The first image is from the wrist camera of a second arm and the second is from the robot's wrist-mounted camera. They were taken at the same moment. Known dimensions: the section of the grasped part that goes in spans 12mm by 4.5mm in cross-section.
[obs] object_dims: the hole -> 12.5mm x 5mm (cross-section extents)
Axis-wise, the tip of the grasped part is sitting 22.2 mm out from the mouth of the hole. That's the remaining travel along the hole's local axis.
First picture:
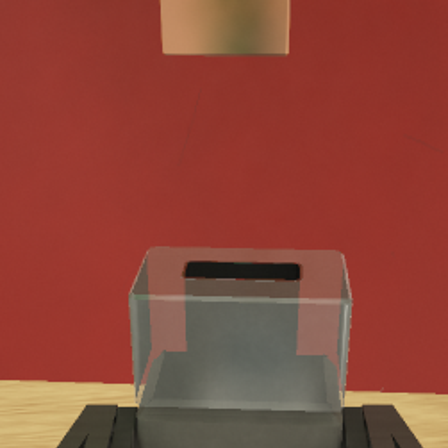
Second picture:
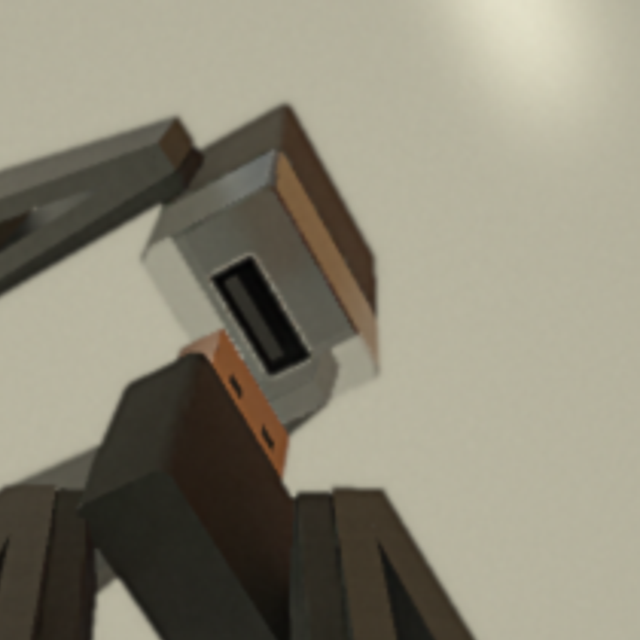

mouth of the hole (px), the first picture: (242, 270)
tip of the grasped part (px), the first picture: (226, 52)
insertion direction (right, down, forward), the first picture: [-0.01, 0.87, 0.50]
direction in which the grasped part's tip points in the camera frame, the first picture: [0.00, 0.85, 0.53]
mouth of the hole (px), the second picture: (261, 317)
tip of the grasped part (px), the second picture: (235, 394)
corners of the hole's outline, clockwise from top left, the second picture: (208, 276), (252, 253), (313, 357), (270, 378)
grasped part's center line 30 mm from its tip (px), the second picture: (187, 580)
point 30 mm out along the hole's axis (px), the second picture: (238, 450)
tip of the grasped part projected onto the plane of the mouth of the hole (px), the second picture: (252, 303)
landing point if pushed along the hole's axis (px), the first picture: (227, 270)
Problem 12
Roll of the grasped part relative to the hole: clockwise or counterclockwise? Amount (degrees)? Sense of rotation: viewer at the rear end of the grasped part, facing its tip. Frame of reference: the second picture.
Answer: 0°
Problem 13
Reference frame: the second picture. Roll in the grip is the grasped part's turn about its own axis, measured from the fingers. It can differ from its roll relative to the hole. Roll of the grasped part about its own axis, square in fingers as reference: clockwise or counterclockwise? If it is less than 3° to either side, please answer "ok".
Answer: counterclockwise
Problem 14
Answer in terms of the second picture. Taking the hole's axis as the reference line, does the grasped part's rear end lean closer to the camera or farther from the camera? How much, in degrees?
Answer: farther, 1°
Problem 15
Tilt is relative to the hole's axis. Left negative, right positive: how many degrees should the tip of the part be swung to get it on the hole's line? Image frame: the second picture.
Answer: -2°
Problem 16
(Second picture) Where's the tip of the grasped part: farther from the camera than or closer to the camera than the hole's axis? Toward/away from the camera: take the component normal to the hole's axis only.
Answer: closer
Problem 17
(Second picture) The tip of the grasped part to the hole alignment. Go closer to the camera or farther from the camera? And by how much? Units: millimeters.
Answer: farther, 1.3 mm
